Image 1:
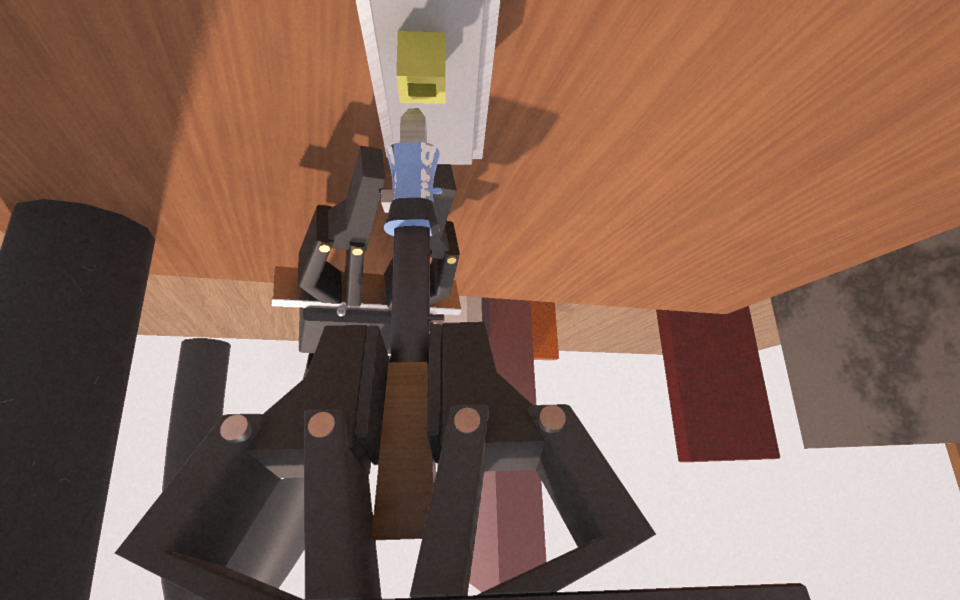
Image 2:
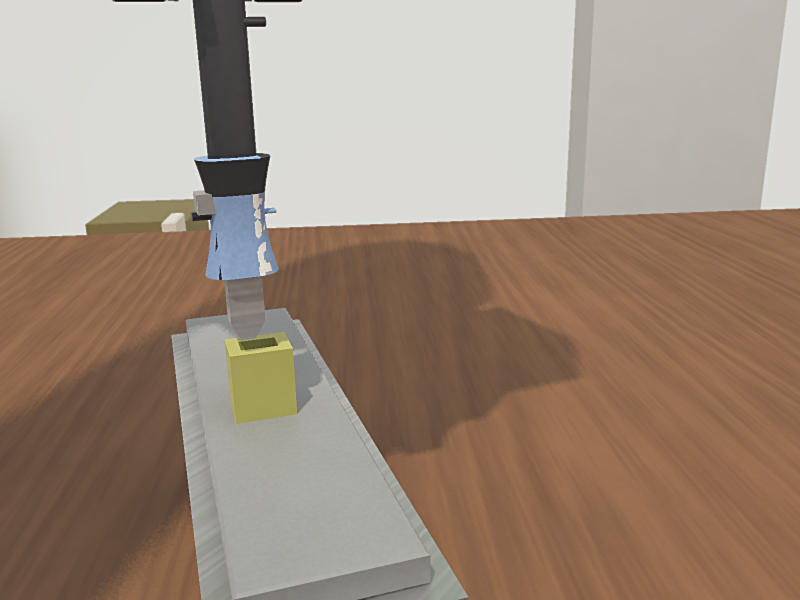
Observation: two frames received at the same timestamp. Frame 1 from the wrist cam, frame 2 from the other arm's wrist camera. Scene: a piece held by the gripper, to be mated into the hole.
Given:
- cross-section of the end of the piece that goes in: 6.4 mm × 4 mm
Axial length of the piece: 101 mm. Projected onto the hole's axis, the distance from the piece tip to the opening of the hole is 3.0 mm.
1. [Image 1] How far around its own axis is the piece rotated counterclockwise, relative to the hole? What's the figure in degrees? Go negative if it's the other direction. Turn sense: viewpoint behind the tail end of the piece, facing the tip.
3

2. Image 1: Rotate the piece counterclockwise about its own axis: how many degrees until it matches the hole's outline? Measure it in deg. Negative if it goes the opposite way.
-3

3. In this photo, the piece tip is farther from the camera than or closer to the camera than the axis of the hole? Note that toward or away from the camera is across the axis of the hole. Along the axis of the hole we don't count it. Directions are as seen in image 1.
farther

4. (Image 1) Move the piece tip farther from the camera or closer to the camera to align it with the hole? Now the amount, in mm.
closer, 4.1 mm
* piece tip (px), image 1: (414, 110)
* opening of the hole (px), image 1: (422, 90)
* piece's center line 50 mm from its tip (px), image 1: (411, 290)
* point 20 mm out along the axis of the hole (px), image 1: (421, 157)
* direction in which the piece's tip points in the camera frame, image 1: [-0.03, -0.95, 0.32]
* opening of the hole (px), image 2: (258, 343)
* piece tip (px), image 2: (248, 337)
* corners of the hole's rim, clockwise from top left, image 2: (237, 342), (274, 337), (278, 345), (240, 350)
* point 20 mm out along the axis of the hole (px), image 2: (249, 245)
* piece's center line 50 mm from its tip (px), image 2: (224, 63)
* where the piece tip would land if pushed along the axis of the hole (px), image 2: (249, 352)
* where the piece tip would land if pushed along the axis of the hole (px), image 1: (414, 100)
